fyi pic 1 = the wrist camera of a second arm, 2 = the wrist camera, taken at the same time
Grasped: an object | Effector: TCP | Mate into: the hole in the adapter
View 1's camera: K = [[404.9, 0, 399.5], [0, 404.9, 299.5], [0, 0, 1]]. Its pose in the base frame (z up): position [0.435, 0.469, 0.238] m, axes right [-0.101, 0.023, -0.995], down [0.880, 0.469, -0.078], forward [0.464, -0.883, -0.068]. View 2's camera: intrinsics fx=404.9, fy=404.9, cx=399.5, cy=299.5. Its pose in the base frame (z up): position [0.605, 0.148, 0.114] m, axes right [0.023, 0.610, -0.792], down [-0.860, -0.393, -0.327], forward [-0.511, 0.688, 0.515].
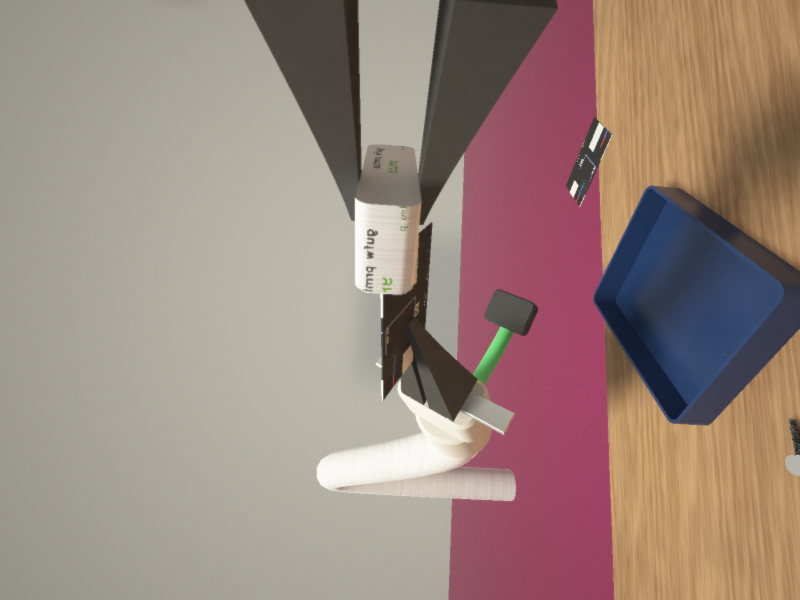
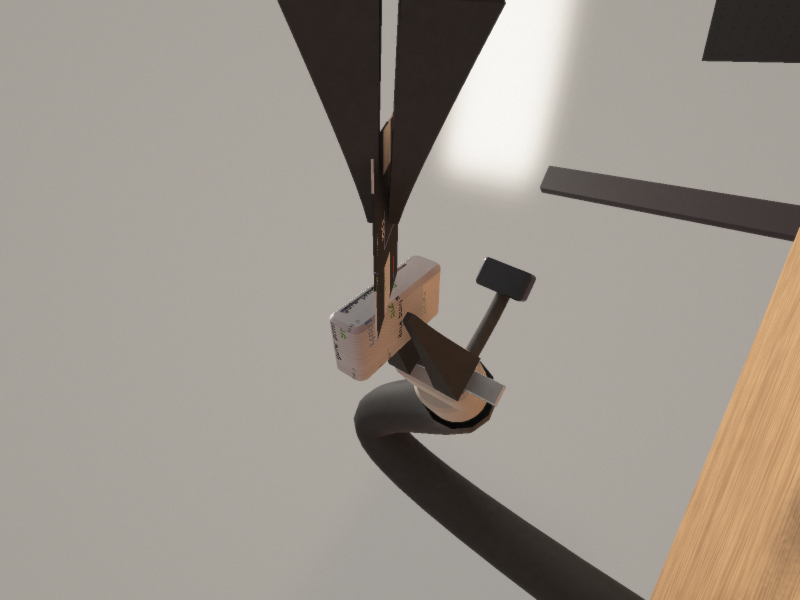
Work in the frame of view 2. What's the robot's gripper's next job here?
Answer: Roll the object 28.0 degrees clockwise, as seen from its tail end. Shift the object 5.6 mm left and 20.0 mm away from the camera. Then push it straight in.
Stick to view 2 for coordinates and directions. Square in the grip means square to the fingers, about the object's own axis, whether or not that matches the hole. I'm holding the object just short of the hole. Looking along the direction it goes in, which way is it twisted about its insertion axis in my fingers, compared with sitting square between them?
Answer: Clockwise
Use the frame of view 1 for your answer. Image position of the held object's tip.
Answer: [409, 241]
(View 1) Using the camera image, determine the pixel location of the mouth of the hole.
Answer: [372, 244]
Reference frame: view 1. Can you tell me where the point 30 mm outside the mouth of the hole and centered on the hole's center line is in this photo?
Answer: [370, 298]
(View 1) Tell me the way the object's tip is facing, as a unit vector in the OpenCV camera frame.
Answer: [0.02, -0.82, -0.57]
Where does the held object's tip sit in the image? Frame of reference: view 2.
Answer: [387, 303]
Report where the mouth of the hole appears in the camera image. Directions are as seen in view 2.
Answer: [375, 286]
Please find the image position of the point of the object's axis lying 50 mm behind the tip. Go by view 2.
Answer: [387, 211]
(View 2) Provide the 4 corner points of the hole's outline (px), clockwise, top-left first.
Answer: [340, 310], [403, 264], [406, 265], [342, 312]
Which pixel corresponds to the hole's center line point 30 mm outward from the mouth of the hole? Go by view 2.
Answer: [372, 237]
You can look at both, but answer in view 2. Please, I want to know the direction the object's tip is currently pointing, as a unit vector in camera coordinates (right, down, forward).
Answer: [-0.02, 0.78, 0.63]
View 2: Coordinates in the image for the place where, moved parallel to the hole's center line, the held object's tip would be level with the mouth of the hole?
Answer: [387, 308]
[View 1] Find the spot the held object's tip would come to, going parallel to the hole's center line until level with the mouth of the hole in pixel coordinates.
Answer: [409, 235]
